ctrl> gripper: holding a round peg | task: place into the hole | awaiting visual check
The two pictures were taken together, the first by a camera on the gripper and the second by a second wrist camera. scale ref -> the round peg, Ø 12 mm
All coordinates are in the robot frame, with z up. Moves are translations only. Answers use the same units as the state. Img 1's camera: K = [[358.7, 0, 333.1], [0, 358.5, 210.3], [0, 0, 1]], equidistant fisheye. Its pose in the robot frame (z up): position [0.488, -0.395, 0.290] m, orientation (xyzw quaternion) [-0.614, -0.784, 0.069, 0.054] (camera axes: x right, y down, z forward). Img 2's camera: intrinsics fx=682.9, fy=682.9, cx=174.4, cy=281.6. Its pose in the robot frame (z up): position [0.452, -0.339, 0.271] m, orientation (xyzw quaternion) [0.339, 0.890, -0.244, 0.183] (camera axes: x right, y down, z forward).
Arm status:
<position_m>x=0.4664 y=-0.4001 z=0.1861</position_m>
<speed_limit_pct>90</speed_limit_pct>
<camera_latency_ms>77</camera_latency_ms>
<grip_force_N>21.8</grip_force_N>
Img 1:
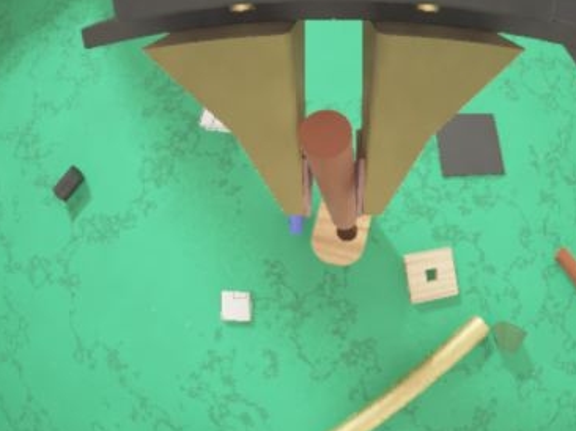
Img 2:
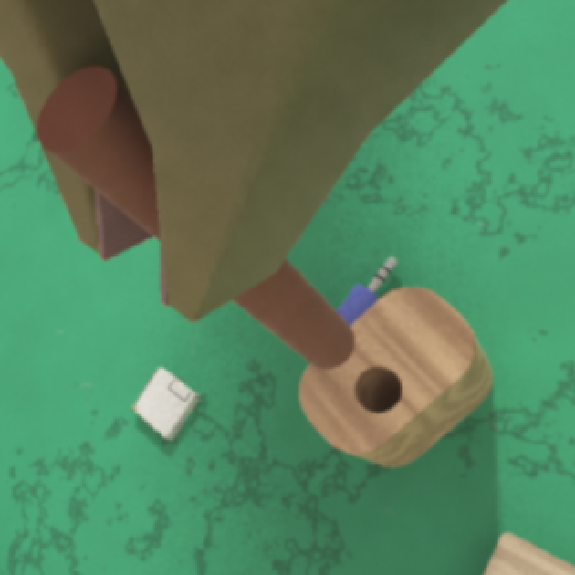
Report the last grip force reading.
21.8 N
